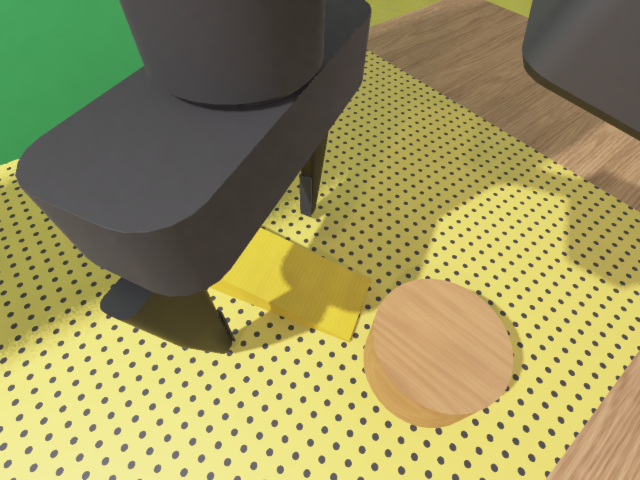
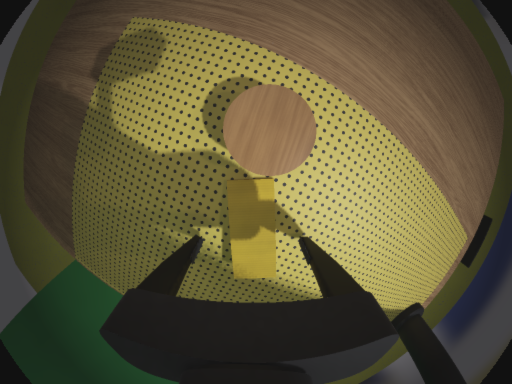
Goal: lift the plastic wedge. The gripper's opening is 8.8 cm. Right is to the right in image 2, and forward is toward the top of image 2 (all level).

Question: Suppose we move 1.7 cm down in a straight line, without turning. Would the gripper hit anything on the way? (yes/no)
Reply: yes
